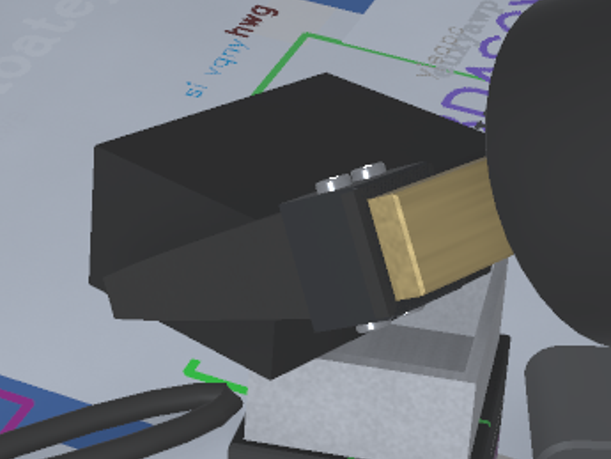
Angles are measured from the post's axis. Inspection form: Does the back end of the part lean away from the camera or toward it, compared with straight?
The back end leans 1.9° toward the camera.
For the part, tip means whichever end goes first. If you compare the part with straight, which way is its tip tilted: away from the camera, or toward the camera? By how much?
Away from the camera, 1.9 degrees
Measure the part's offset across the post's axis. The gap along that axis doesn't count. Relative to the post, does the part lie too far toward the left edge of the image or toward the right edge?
It lies too far toward the left edge.
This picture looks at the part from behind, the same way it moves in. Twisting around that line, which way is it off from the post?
Clockwise.
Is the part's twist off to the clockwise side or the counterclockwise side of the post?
clockwise
